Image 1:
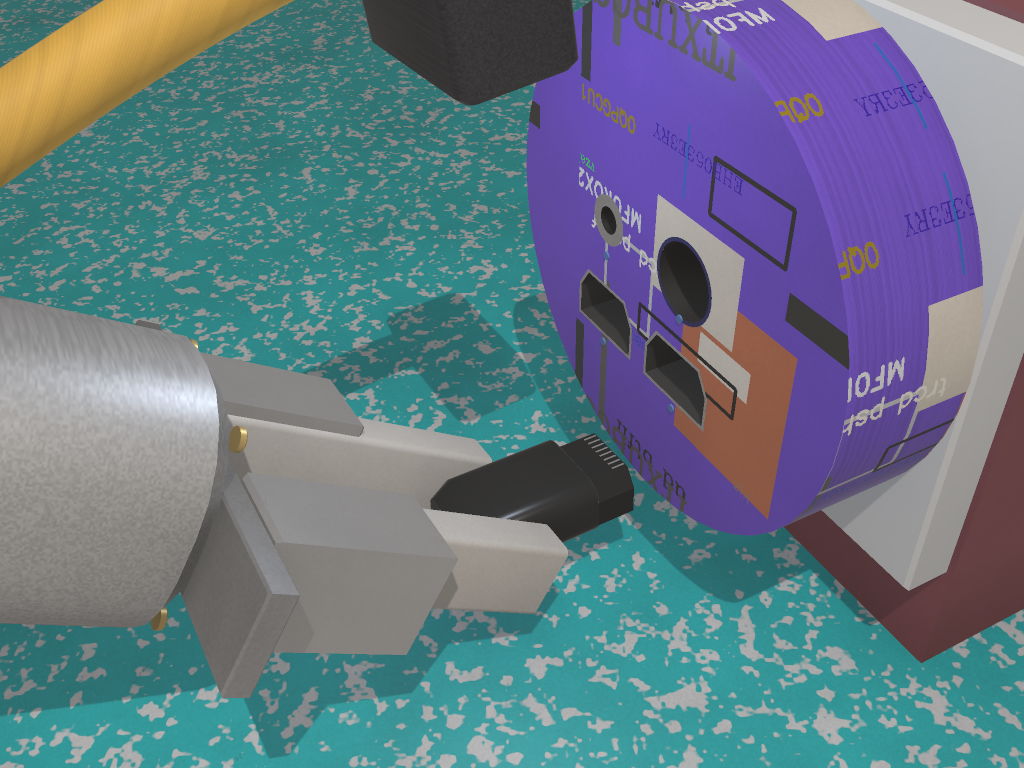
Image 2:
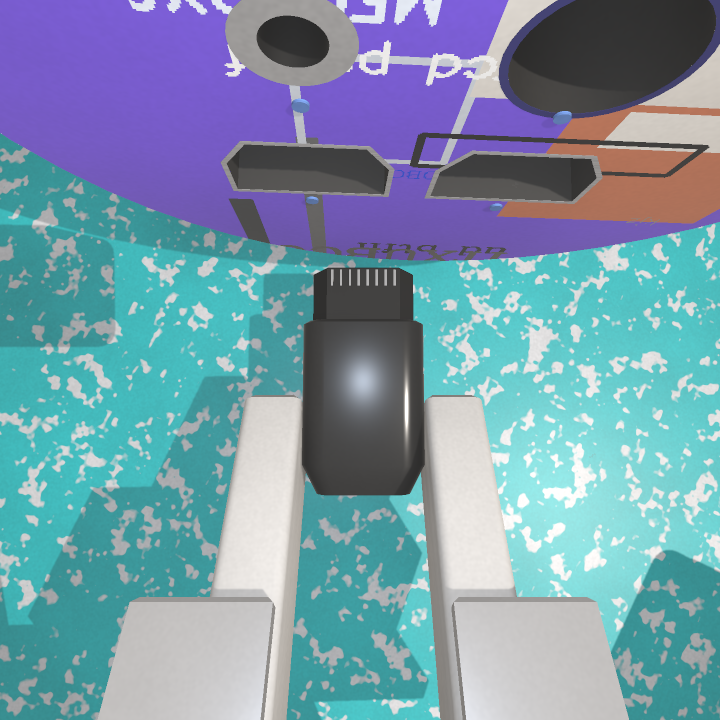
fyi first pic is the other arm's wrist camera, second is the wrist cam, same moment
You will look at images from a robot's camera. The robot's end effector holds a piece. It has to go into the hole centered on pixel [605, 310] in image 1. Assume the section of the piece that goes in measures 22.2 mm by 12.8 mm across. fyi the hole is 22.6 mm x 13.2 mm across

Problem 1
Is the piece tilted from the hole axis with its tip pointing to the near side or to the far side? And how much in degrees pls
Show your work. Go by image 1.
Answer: If it were straight, the piece would be seen about 66° from end-on
It's seen about 65° from end-on
Its tail end leans 66 - 65 = 1° to the near side, so its tip points to the far side
=> 1 degree to the far side

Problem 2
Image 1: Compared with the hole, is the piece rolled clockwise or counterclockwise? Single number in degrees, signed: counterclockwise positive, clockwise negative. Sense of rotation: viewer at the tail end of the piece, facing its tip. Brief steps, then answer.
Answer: Across its tip, its midline runs from (588, 444) to (634, 491)
Matched to the hole, that would run from (588, 443) to (634, 493)
So it's rolled about 3° counterclockwise
=> 3

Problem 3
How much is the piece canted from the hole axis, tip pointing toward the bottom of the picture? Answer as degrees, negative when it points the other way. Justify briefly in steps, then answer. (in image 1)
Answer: Tip at (610, 467)
30 mm back along its center line: (510, 508)
If it were straight, that would be at (509, 506)
The difference has a component of 2.0 px toward the bottom of the picture
At about 3.97 px/mm, that's 2.0 / 3.97 = 0.5 mm
Its tail end leans asin(0.5 / 30) = 1° that way, so its tip points toward the top of the picture
=> -1

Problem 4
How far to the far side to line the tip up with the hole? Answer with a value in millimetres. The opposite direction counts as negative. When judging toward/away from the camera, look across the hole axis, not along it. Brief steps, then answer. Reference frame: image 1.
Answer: Image 1: tip at (610, 467), hole at (605, 310)
Image 2: tip at (363, 275), hole at (308, 171)
Let g be the gap along the axis, d the offset away from image 1's camera, and s the offset downward in image 1
s ≈ 38.0 mm
In image 1 it looks 11.2 mm out along the axis: 0.89 g + 0.45 d - 0.04 s = 11.2
In image 2 it looks 13.0 mm across the axis (right is positive): -0.66 d + 0.75 s = 13.0
Solving: g = 2.4 mm, d = 23.5 mm
=> -23.5

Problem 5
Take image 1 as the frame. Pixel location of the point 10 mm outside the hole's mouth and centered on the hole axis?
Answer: (569, 321)

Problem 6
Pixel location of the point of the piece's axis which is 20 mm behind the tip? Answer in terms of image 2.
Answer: (363, 363)

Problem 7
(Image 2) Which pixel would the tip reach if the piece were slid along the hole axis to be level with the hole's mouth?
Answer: (363, 264)

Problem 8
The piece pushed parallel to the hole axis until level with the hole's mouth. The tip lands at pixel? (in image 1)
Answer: (619, 464)

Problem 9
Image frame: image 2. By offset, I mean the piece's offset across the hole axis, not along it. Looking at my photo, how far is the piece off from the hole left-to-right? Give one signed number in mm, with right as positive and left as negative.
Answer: +9.9 mm

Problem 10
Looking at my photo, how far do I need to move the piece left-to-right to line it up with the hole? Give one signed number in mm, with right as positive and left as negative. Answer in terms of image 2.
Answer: -9.9 mm
